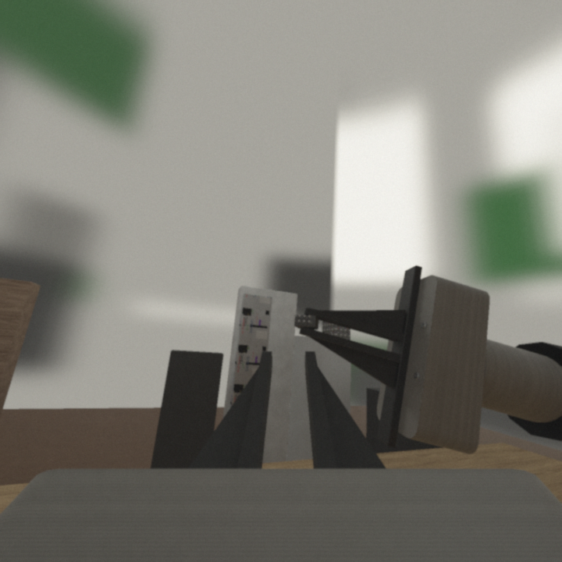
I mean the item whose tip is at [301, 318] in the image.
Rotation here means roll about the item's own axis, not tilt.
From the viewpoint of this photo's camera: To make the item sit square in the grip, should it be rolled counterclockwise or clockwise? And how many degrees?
9° clockwise
